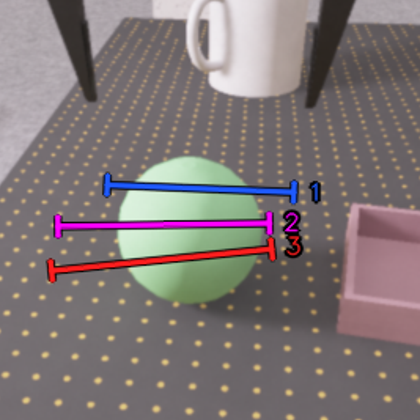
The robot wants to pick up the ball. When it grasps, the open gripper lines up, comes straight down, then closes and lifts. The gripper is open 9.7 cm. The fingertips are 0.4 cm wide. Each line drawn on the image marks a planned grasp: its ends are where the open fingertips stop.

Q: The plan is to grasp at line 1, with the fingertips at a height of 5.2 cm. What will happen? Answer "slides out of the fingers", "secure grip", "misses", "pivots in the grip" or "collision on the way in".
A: slides out of the fingers
